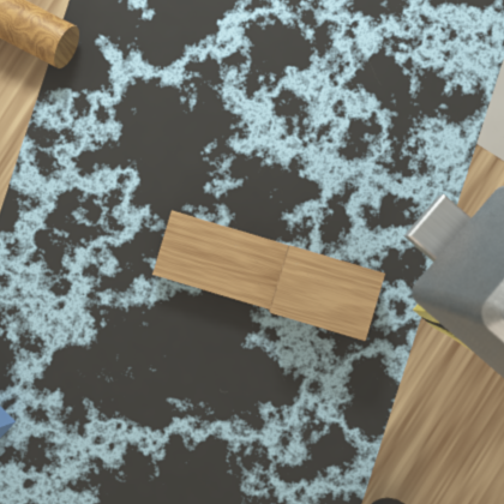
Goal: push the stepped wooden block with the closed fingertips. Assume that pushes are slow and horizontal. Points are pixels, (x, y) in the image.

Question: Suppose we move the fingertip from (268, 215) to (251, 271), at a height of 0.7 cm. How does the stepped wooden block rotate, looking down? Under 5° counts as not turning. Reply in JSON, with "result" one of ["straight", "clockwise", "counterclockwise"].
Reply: {"result": "counterclockwise"}
